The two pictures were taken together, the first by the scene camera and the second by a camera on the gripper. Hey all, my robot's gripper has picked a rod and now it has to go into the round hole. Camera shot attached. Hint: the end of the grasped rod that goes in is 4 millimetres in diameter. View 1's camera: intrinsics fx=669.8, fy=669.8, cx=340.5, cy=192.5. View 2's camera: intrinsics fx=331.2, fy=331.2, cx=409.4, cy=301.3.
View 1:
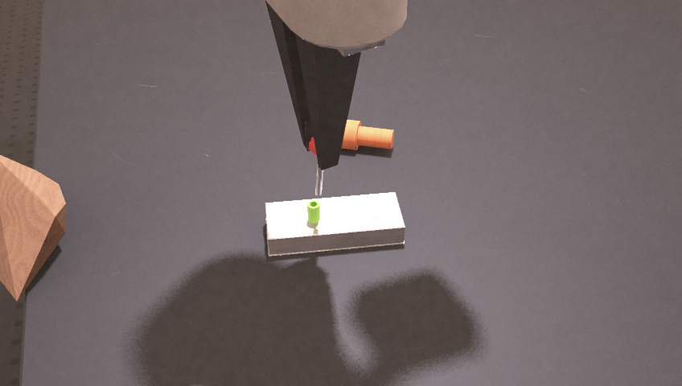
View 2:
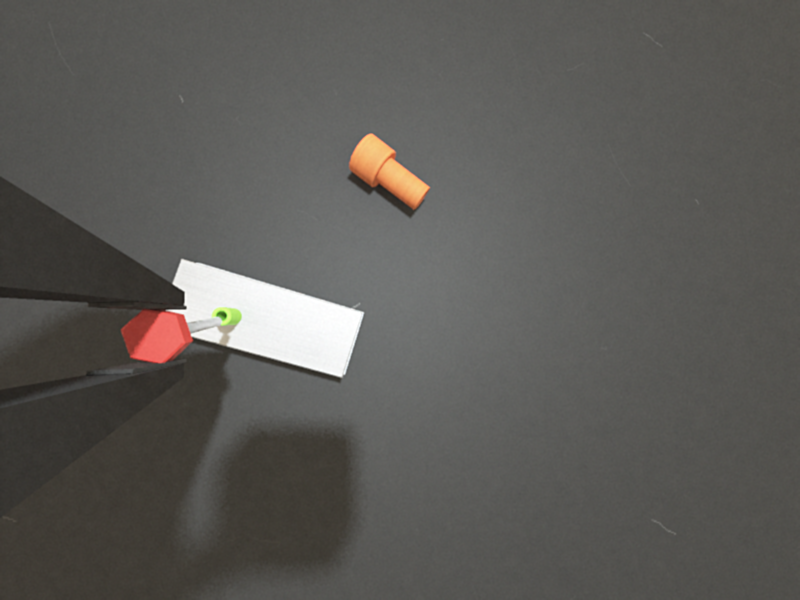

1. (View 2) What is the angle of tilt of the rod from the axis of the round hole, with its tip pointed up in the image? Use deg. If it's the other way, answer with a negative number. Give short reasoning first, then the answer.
Tip at (217,321)
30 mm back along its center line: (179,330)
If it were straight, that would be at (176,321)
The difference has a component of 8.7 px down in the image
At about 3.17 px/mm, that's 8.7 / 3.17 = 2.7 mm
Its back end leans asin(2.7 / 30) = 5° that way, so its tip points up in the image
Final answer: 5
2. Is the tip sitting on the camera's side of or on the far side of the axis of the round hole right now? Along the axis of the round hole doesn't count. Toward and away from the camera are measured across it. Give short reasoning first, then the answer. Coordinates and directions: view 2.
View 2: tip at (217,321), round hole at (220,316)
View 1: tip at (318,194), round hole at (313,203)
Let g be the gap along the axis, d the offset away from view 2's camera, and s the offset downward in view 2
s ≈ 2.4 mm
In view 2 it looks 1.2 mm out along the axis: 0.36 g + 0.93 d - 0.02 s = 1.2
In view 1 it looks 5.9 mm out along the axis: 0.72 g - 0.25 d - 0.65 s = 5.9
Solving: g = 9.5 mm, d = -2.4 mm
Final answer: Camera's side
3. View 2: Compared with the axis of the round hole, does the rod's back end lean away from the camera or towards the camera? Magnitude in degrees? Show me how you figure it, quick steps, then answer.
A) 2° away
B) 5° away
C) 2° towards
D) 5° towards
Tip at (217,321)
30 mm back along its center line: (179,330)
If it were straight, that would be at (176,321)
The difference has a component of 3.7 px towards the camera
At about 3.44 px/mm, that's 3.7 / 3.44 = 1.1 mm
Its back end leans asin(1.1 / 30) = 2° that way, so its tip points away from the camera
Final answer: C
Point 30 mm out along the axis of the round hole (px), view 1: (312,168)
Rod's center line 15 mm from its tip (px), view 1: (319,177)
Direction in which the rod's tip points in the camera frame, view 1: [-0.08, 0.68, 0.73]
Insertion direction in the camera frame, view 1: [-0.01, 0.73, 0.68]
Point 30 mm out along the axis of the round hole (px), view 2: (184,314)
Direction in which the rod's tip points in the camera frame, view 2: [-0.18, -0.03, 0.98]
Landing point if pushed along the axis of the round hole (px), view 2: (226,321)
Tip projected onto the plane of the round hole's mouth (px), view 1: (318,205)
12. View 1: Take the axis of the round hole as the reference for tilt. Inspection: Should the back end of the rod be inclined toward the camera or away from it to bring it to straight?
The back end should be inclined 4° away from the camera.
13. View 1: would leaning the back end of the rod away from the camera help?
yes
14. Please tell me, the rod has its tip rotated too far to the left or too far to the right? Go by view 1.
Too far to the left.
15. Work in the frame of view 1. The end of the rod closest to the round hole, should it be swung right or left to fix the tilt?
It should be swung right.
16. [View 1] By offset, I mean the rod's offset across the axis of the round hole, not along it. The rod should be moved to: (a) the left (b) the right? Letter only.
a
